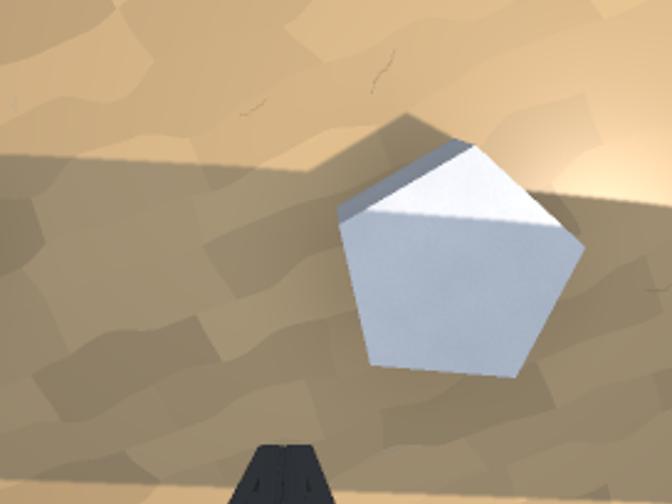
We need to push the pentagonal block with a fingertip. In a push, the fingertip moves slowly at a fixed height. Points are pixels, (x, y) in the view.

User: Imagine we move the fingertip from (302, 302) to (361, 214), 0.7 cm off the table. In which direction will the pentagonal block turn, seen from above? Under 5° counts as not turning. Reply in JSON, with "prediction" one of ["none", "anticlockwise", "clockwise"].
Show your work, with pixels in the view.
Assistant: In the view, it goes mostly up.
The center of mass is at (447, 261). Projected to the push's height, it's at (442, 254).
The push's line passes left of the center of mass.
Pushing up, left of the center of mass, turns it clockwise.
Answer: {"prediction": "clockwise"}
